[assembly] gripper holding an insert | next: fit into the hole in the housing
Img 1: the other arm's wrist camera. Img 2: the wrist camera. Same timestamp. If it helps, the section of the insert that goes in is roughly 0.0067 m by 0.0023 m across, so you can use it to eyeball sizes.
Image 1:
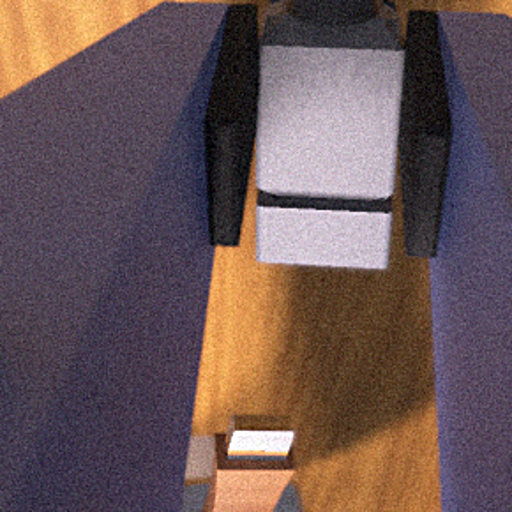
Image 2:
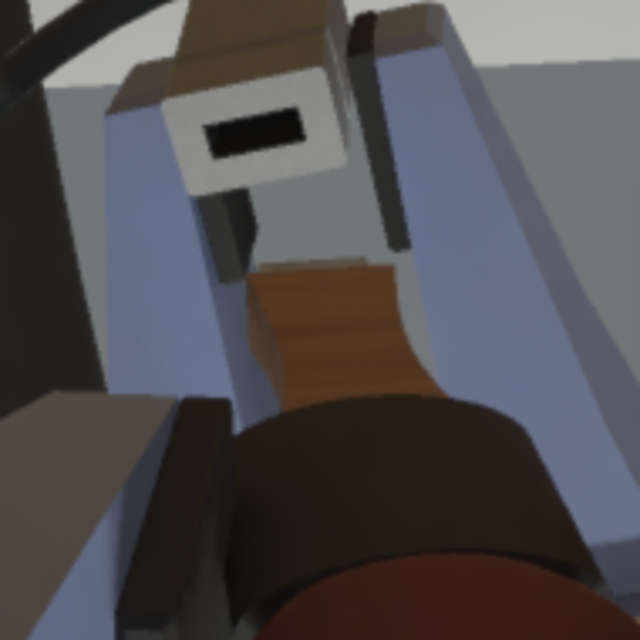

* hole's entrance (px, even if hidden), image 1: x=322, y=240
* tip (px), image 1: x=263, y=422
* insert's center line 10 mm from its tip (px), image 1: x=247, y=476
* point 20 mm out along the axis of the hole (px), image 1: x=315, y=395
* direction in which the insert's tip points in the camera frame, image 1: [0.18, -0.81, -0.55]
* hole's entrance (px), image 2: x=254, y=133
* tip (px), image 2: x=312, y=277
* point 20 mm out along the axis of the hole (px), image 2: x=233, y=264
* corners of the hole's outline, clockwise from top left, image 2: x=202, y=125, x=298, y=105, x=307, y=141, x=212, y=160
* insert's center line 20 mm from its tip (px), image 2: x=355, y=409
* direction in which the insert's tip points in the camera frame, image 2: [-0.12, -0.46, 0.88]
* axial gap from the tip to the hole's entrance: 25 mm
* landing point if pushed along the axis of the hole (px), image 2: x=327, y=109
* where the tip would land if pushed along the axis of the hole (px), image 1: x=264, y=233
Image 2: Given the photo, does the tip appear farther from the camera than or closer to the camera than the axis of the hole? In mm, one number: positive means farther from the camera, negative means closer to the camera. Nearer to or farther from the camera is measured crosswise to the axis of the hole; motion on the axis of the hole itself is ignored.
-3
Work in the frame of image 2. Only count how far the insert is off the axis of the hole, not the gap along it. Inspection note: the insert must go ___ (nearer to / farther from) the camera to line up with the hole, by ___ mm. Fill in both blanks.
Farther from, 3 mm
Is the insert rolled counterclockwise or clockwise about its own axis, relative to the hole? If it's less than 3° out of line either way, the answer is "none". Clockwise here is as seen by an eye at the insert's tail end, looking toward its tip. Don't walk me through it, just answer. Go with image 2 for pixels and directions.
clockwise
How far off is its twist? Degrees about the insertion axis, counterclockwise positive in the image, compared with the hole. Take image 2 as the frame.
-12
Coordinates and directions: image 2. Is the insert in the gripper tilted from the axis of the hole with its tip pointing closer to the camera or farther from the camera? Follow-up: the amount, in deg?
10° farther
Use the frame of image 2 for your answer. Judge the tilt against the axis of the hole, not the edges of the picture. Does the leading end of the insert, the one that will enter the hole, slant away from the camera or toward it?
away
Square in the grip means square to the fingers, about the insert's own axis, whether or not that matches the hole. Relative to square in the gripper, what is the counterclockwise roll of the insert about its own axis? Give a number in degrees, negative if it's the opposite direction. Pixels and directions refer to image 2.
2
